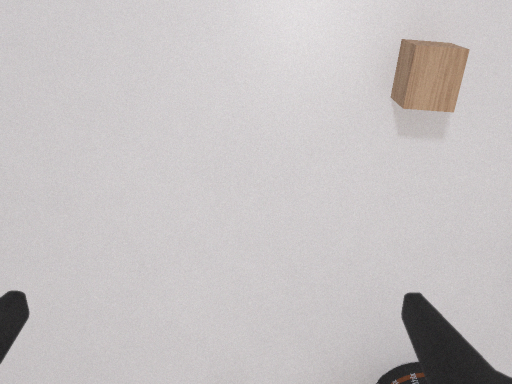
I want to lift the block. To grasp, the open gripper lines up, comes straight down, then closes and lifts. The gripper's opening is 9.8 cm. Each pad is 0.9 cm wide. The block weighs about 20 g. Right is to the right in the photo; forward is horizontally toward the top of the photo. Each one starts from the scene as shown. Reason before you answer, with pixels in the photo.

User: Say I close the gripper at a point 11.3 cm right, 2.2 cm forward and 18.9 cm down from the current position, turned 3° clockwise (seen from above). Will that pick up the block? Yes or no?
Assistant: Open fingertips: [345, 74] and [506, 83]
Their height above the table: 1.8 cm
Way in: clear.
The fingers overlap it by 1.1 cm from their tips.
Width at the pads: 3.0 cm
Once gripped, the pads press on it head-on.
Weight: about 20 g
Center of mass: [427, 75], 0.2 cm horizontally from the middle of where it's gripped
The pads can hold that.
Answer: Yes

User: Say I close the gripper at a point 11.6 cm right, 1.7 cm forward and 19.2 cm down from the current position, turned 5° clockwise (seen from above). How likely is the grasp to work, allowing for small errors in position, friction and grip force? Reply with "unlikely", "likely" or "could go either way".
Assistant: Open fingertips: [348, 79] and [505, 93]
Their height above the table: 1.5 cm
Way in: clear.
The fingers overlap it by 1.4 cm from their tips.
Width at the pads: 3.0 cm
Once gripped, the pads press on it head-on.
Weight: about 20 g
Center of mass: [427, 75], 0.6 cm horizontally from the middle of where it's gripped
The pads can hold that.
Answer: likely
